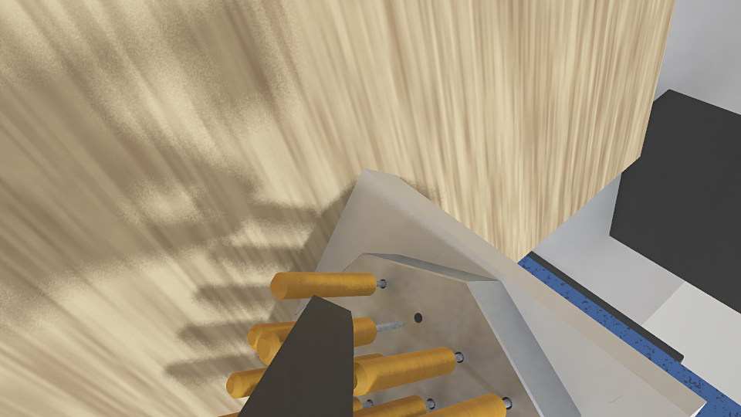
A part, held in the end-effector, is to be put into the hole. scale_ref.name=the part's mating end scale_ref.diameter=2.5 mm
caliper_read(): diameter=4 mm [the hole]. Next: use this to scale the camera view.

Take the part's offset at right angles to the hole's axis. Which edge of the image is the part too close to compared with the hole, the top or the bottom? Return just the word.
bottom

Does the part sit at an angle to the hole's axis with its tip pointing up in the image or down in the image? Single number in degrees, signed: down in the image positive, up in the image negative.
-2

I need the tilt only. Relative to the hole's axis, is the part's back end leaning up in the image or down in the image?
down

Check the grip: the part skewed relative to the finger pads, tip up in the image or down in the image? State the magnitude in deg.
down, 3 degrees

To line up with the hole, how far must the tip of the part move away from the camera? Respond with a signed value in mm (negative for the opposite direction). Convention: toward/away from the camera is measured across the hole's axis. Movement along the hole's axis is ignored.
-1

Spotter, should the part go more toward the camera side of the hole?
Yes

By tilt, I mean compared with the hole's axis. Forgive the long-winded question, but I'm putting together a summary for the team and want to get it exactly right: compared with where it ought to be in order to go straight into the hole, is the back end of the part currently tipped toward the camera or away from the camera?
Toward

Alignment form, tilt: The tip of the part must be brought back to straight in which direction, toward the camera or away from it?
The tip must be brought back 7° toward the camera.

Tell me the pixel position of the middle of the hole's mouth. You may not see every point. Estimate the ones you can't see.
(418, 317)

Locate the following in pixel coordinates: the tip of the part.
(405, 323)

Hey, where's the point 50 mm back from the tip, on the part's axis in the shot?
(316, 339)

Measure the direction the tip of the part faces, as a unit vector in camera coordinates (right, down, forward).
[0.60, 0.08, 0.80]

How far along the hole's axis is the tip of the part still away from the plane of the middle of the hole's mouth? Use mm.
7 mm

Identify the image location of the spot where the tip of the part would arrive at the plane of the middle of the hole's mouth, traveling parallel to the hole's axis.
(416, 322)

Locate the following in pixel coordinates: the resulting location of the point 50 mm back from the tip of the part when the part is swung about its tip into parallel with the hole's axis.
(302, 334)
